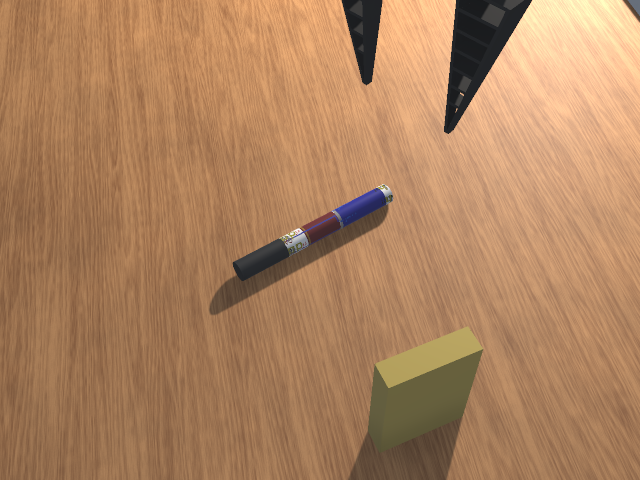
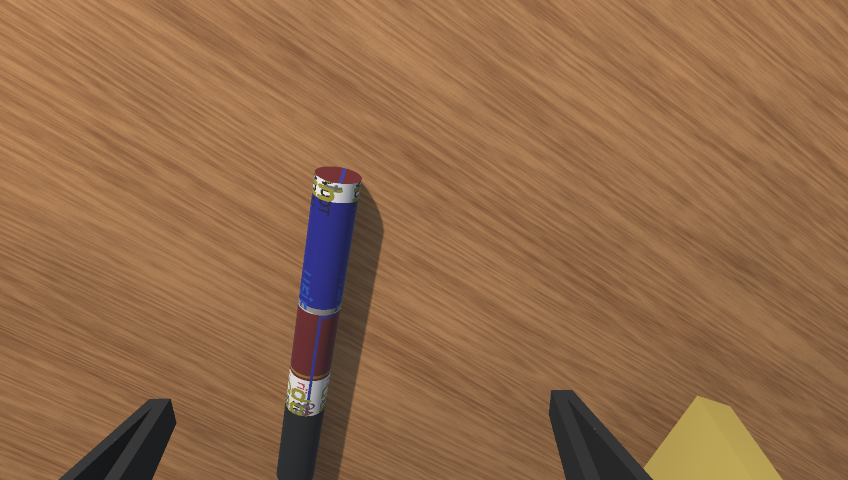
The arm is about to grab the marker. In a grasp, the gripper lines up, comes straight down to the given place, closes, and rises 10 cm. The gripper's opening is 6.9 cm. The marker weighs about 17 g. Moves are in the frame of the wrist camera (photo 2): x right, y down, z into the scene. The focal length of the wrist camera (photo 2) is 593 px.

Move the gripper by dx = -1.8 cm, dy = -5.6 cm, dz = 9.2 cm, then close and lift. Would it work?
No.

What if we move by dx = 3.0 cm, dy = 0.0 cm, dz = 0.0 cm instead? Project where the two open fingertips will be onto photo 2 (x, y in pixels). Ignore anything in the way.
(338, 410) and (712, 402)
